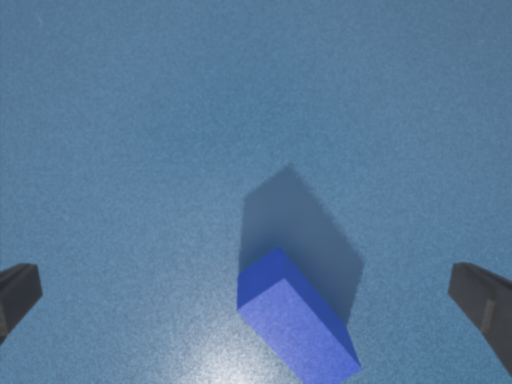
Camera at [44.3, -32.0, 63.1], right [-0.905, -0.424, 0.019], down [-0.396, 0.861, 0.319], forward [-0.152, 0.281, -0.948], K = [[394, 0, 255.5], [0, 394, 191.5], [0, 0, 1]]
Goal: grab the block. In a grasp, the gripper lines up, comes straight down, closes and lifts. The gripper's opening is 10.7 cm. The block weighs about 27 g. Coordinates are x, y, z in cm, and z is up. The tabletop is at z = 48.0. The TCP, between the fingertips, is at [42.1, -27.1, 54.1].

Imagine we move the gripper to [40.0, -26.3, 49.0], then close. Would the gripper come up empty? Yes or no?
Yes
